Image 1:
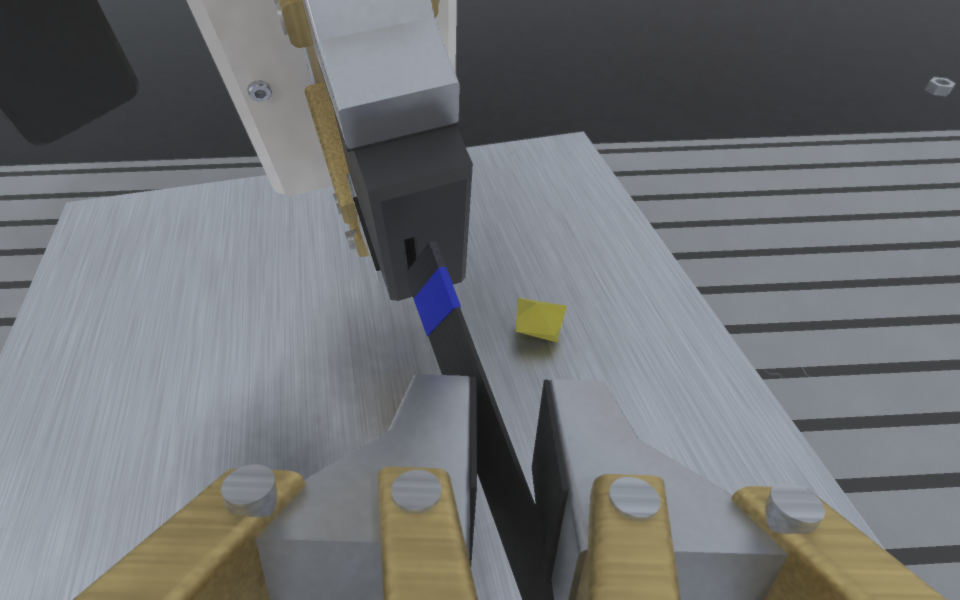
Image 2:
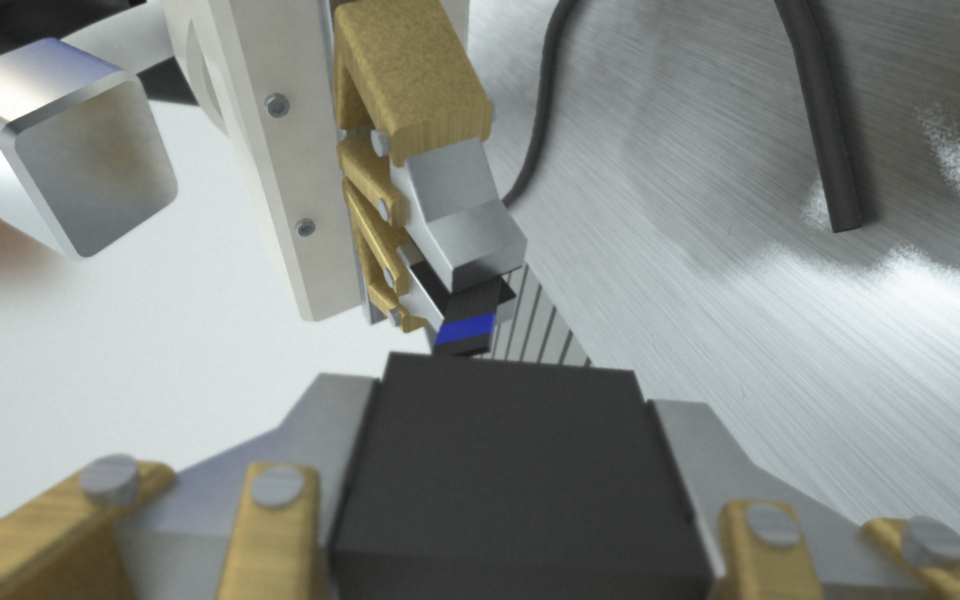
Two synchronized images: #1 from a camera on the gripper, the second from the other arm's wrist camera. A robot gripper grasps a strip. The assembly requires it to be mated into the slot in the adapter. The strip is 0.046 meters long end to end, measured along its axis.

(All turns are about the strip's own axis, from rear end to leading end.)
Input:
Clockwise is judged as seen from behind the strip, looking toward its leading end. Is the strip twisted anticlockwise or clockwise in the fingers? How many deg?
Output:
clockwise, 26 degrees

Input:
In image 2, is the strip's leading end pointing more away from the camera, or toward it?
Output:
toward

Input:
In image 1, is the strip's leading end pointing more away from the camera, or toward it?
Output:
away

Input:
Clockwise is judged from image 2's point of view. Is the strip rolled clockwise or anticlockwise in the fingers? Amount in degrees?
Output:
anticlockwise, 26 degrees

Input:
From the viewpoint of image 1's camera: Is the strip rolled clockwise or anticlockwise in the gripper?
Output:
clockwise
